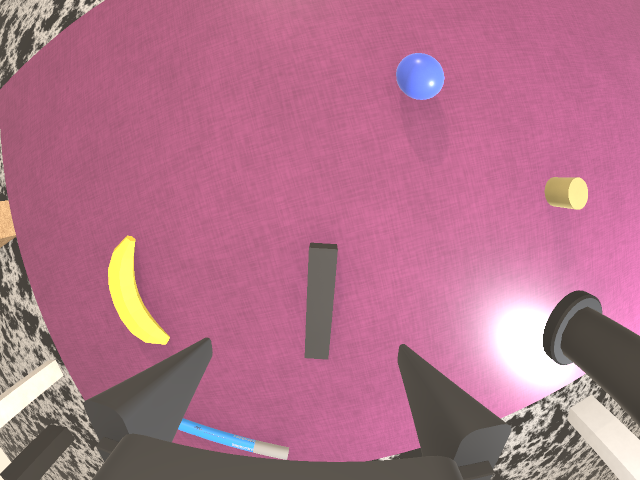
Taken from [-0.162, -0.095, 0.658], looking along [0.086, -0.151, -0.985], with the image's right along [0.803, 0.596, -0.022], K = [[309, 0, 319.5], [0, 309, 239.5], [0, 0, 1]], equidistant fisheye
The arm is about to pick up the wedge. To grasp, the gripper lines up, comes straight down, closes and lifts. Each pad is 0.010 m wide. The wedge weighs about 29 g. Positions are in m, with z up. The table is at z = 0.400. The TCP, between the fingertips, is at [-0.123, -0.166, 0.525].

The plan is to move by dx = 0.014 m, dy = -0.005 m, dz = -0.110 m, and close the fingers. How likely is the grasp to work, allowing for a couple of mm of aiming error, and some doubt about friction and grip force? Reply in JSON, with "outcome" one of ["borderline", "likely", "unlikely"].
{"outcome": "borderline"}
